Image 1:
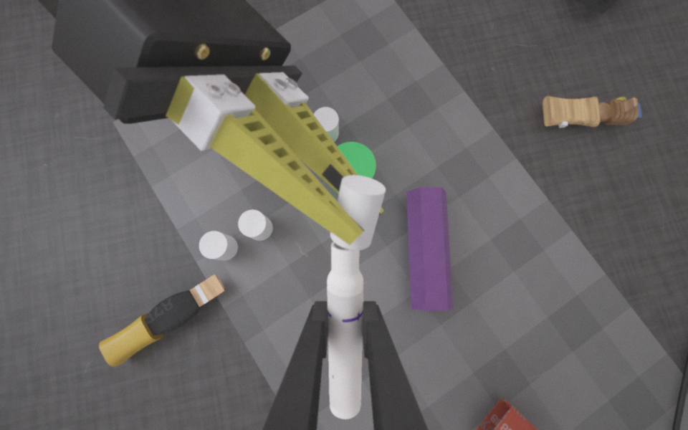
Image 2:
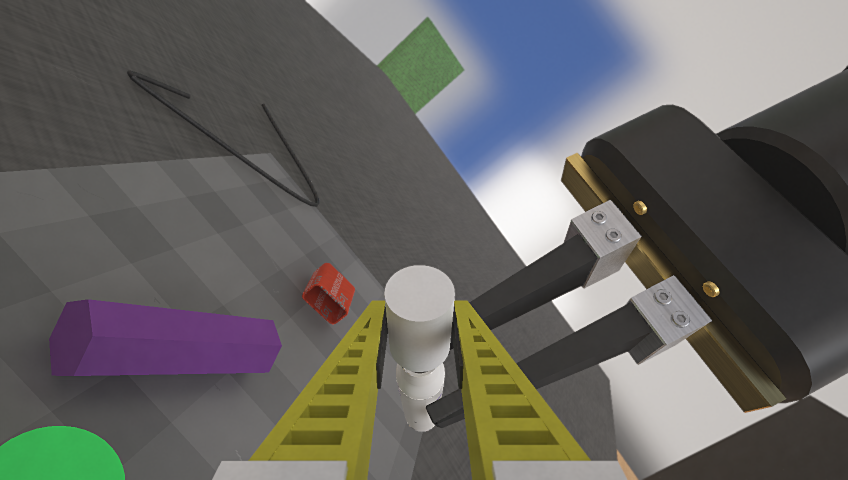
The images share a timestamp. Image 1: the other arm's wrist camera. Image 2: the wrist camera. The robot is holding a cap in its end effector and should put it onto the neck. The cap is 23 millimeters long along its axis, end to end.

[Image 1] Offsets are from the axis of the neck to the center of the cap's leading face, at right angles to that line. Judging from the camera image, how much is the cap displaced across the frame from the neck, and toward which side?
2 mm toward the right
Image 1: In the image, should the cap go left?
Yes
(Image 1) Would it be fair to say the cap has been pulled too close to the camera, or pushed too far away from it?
pulled
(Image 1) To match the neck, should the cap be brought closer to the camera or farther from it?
Farther
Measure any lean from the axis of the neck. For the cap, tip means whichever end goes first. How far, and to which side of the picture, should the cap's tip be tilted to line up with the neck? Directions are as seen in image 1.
12° to the right
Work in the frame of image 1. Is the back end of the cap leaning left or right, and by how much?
Right, 12°
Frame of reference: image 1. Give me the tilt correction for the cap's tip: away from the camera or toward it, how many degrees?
Toward the camera, 6°
